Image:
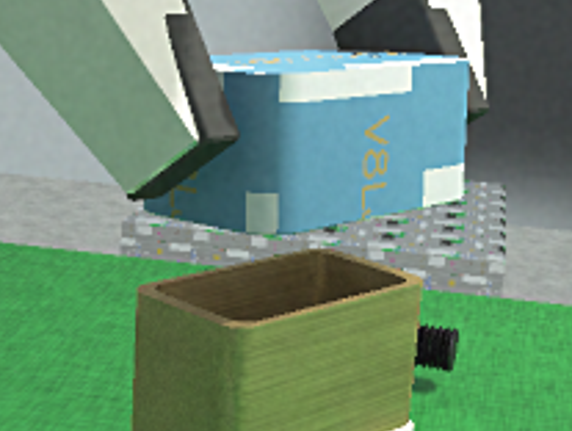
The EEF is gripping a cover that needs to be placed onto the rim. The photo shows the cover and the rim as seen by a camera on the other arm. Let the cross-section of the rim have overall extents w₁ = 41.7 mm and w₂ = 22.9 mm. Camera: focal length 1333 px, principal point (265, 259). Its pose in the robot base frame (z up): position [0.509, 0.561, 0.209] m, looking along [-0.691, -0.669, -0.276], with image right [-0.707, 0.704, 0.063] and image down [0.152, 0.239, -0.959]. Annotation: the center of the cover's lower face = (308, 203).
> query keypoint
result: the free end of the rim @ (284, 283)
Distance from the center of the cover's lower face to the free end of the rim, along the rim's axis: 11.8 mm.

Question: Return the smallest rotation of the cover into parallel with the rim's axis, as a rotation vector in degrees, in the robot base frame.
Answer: [-4, 0, 0]
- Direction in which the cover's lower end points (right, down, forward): [-0.02, 0.97, 0.22]
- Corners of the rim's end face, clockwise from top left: (126, 287), (322, 245), (431, 280), (236, 331)
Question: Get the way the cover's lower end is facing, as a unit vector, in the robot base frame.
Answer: [0.01, 0.07, -1.00]
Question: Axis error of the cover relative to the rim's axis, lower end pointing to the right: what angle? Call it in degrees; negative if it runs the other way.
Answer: 3
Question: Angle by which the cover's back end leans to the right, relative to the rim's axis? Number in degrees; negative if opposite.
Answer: -3
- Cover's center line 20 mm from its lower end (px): (311, 68)
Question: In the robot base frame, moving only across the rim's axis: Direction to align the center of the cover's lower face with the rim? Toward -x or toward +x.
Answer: +x
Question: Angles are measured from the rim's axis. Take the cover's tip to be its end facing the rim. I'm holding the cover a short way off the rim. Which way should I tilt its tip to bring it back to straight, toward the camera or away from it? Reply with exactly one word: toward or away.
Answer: away
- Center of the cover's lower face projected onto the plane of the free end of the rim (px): (302, 279)
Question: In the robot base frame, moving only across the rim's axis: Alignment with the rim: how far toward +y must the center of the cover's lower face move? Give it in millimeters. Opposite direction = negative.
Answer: 0.1
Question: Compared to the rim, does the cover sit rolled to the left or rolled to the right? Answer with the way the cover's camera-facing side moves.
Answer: Right
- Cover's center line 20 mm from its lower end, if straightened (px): (318, 69)
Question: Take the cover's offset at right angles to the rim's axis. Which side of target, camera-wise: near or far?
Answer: Far.
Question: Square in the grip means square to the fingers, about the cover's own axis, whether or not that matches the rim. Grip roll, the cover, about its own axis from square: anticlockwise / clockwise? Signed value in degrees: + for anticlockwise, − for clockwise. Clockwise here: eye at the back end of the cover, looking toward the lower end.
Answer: 2
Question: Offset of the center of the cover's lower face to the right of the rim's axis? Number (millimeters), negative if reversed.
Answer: 2.7
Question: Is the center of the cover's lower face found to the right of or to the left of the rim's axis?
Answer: Right
